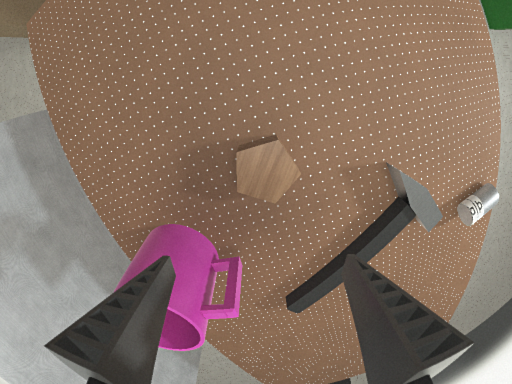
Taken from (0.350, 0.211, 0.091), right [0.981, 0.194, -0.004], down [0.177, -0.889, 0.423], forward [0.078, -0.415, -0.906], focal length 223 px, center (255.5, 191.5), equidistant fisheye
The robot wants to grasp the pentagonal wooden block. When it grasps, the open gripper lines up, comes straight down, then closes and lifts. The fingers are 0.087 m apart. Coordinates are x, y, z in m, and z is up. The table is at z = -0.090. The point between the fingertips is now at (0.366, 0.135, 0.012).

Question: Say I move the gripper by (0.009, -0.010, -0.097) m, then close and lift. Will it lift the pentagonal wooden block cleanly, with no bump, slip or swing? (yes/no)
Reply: no
